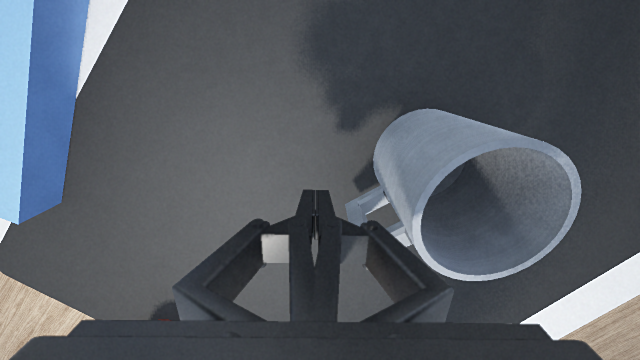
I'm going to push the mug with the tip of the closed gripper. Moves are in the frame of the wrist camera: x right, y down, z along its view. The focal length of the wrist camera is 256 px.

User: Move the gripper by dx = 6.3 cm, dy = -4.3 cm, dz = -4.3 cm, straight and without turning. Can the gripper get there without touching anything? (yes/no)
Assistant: yes

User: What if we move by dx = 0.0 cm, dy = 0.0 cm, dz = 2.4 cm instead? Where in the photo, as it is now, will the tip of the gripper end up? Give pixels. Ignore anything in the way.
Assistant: (316, 197)

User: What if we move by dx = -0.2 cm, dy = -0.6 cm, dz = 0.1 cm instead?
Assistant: (312, 189)

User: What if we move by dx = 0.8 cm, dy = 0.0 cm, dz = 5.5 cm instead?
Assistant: (327, 194)

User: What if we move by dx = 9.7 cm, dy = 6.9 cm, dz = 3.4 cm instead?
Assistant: (466, 303)

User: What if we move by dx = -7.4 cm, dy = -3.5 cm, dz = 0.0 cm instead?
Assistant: (171, 133)

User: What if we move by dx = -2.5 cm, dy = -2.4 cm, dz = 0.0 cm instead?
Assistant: (267, 154)

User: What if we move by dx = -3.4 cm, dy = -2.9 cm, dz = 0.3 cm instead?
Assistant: (251, 145)
